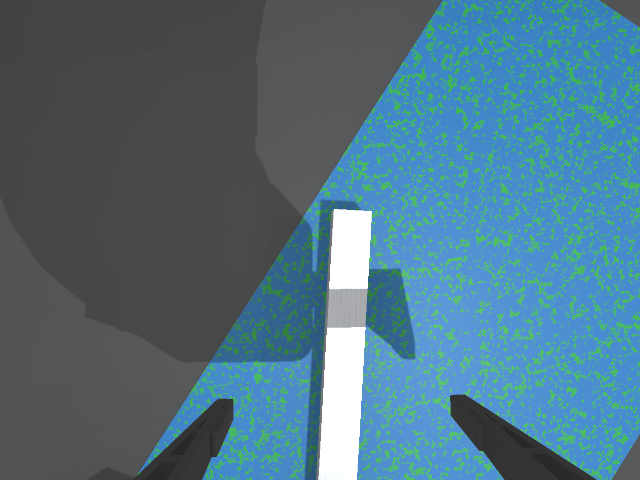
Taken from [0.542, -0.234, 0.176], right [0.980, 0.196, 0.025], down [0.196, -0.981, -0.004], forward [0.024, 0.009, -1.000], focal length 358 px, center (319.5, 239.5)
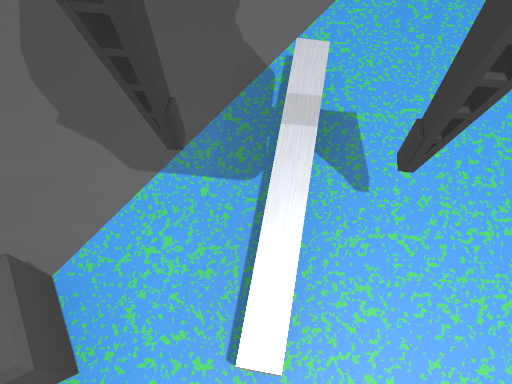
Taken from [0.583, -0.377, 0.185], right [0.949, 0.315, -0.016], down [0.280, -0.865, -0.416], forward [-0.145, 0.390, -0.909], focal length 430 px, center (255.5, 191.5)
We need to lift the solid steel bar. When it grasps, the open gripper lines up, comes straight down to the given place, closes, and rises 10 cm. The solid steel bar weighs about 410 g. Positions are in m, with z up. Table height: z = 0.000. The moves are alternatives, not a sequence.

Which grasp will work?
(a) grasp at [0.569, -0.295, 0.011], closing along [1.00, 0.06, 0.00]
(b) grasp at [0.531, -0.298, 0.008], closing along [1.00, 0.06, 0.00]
(a)

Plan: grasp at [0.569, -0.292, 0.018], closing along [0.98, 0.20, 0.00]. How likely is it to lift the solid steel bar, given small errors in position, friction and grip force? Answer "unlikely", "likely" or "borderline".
borderline

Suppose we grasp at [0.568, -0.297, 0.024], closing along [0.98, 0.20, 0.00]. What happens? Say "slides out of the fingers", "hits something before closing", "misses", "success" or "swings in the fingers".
misses

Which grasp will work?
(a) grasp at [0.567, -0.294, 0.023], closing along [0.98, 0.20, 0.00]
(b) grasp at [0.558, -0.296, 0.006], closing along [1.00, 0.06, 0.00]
(b)

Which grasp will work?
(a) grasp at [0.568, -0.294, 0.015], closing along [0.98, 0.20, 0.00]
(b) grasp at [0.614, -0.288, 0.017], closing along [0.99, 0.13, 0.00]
(a)

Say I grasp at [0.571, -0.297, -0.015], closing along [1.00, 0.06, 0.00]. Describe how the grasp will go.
A finger hits the table on the way in.
